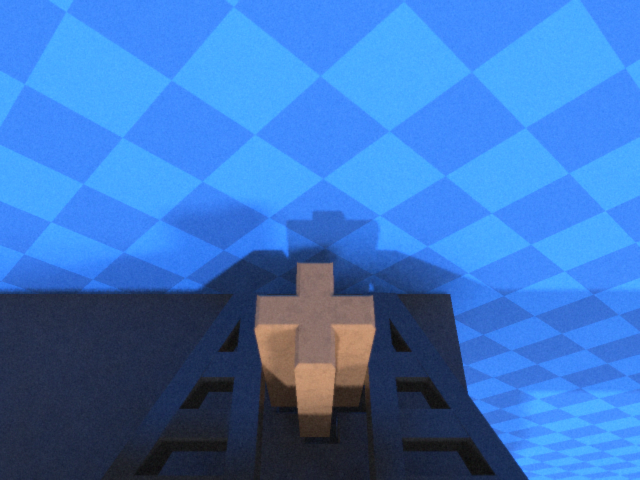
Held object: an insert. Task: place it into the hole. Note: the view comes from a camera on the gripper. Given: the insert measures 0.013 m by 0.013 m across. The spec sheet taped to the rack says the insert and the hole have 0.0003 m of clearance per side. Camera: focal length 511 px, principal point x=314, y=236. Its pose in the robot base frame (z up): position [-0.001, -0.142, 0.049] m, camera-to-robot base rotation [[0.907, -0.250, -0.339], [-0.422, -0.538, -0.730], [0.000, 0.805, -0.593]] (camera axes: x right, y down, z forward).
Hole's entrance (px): x=321, y=395
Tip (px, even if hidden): x=314, y=393
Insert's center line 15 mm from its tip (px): x=314, y=353
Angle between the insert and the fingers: 89.5°
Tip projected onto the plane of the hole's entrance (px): x=314, y=395
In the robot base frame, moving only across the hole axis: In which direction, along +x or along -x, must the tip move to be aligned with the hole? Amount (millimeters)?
1 mm +x
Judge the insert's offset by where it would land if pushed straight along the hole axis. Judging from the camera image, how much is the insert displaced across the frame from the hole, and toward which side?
1 mm toward the left
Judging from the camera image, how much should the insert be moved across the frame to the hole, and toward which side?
1 mm toward the right
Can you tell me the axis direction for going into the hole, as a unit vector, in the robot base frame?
[-0.42, -0.91, 0.00]
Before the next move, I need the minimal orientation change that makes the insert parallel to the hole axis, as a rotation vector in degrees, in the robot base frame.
[0, 0, 0]
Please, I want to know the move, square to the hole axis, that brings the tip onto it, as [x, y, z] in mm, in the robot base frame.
[0.9, -0.4, 0.0]
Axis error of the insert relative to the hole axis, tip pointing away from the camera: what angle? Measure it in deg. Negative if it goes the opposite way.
+0.5
